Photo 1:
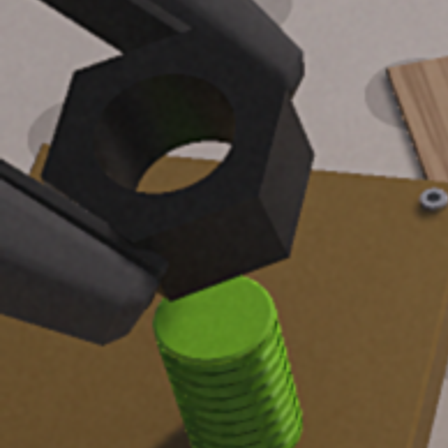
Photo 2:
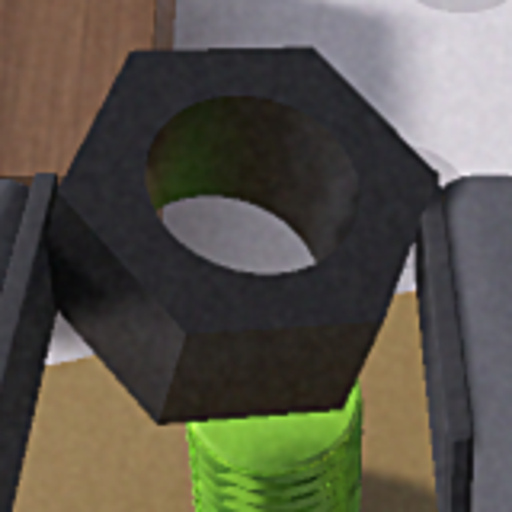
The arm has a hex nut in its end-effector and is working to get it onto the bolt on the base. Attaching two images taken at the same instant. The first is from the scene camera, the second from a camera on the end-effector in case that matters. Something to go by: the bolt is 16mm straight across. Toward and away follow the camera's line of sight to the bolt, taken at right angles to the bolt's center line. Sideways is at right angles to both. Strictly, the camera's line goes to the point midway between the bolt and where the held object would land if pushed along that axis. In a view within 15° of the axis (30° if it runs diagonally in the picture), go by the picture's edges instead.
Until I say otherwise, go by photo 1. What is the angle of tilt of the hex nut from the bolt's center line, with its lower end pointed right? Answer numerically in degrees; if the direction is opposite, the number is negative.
+8
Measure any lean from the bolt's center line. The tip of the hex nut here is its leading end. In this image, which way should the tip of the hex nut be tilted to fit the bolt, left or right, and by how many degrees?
Left, 8 degrees
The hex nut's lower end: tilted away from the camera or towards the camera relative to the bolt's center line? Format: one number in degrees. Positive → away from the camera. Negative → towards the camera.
+10
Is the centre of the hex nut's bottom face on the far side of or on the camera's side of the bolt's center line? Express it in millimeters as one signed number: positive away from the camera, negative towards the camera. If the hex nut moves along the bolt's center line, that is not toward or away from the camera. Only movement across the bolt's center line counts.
+2.9
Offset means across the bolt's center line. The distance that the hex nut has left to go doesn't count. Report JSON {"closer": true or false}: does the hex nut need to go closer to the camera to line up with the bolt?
{"closer": true}
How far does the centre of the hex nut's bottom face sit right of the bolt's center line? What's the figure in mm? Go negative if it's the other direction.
+2.5
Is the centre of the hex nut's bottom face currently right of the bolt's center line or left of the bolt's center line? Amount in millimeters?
2.5 mm right
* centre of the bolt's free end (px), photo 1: (213, 315)
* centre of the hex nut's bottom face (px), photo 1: (200, 198)
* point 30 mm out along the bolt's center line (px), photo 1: (162, 141)
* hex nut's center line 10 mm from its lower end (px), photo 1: (174, 150)
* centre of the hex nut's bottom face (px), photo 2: (221, 280)
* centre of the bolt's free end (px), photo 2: (273, 392)
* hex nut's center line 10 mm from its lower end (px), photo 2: (244, 209)
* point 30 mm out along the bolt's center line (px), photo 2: (265, 187)
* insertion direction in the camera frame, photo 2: [-0.01, 0.58, 0.81]
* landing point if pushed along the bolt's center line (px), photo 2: (229, 391)
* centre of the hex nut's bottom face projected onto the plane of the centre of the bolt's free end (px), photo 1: (227, 294)
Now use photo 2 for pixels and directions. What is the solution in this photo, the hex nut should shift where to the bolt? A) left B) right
B
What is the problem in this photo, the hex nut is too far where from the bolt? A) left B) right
A
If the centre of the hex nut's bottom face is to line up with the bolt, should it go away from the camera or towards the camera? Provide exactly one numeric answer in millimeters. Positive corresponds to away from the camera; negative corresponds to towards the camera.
-0.3
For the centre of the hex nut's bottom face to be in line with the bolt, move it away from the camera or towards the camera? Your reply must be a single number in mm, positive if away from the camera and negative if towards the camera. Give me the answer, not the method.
-0.3
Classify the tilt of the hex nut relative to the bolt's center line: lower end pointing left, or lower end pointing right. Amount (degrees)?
13 degrees left
